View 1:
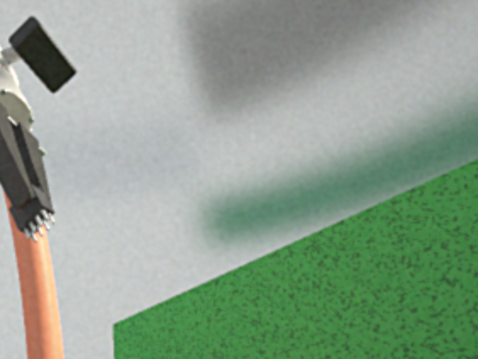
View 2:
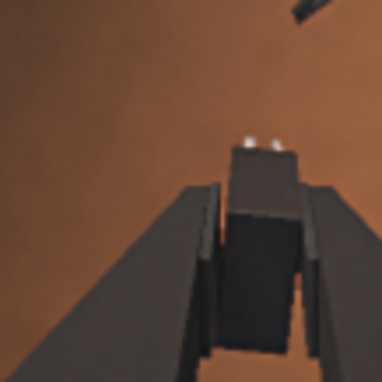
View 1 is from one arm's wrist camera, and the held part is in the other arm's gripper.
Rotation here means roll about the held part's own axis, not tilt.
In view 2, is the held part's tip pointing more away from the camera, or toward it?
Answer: Away
